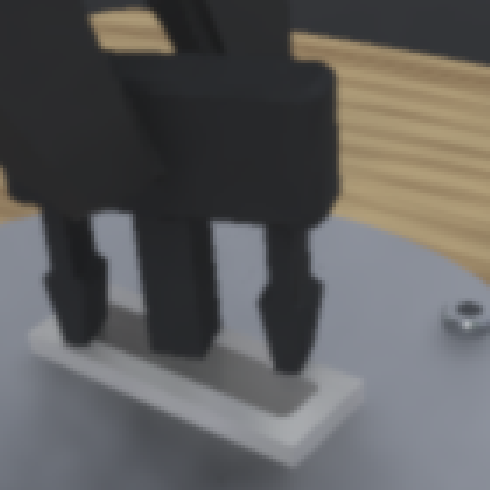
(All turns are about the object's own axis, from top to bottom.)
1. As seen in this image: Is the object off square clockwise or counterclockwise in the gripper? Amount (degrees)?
Counterclockwise, 19°
